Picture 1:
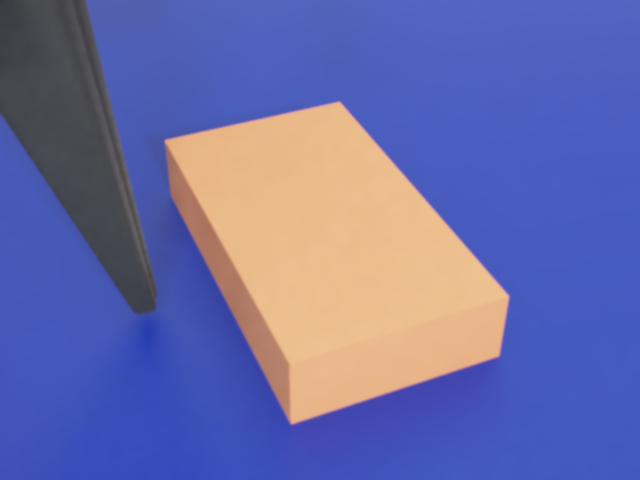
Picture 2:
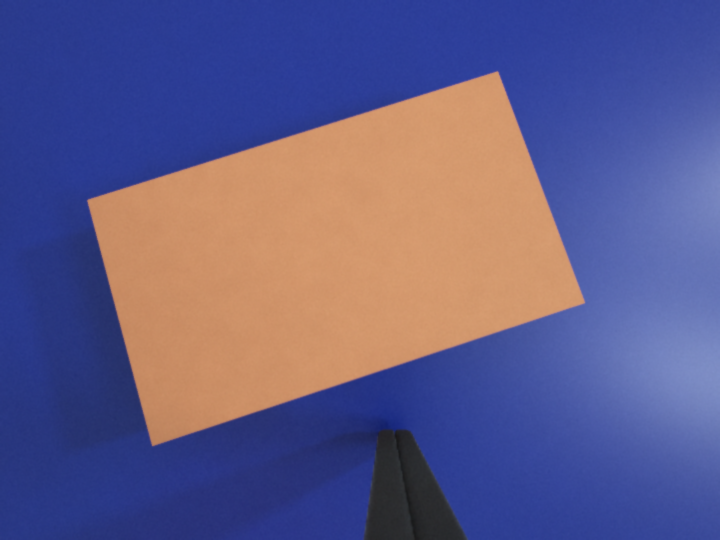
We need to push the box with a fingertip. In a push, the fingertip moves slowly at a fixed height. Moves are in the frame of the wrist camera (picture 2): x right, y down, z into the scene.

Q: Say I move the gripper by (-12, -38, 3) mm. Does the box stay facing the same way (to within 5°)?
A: Yes.
